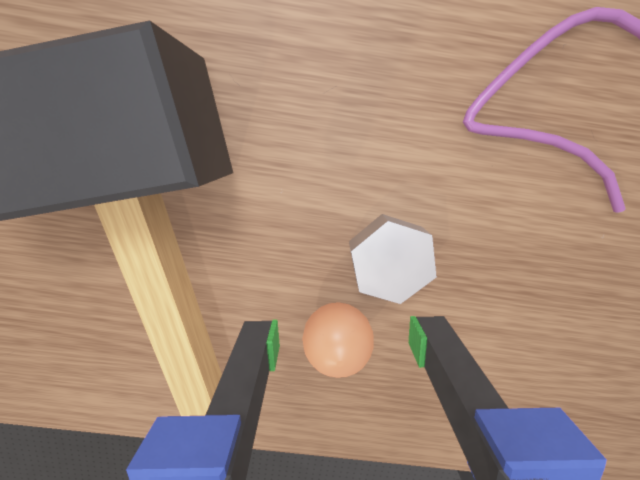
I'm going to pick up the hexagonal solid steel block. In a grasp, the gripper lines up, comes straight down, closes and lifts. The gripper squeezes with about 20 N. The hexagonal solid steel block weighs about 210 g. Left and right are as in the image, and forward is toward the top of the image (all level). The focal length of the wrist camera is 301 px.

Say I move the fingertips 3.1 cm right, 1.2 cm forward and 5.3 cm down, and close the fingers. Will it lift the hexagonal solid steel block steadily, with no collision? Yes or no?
Yes

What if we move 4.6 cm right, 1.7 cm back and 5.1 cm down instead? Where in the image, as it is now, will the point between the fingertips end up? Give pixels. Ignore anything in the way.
[414, 303]

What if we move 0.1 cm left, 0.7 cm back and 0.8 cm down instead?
[338, 332]

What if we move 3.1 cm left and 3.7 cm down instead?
[280, 289]

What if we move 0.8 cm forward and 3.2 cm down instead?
[339, 279]

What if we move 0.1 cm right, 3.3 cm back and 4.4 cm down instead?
[337, 334]
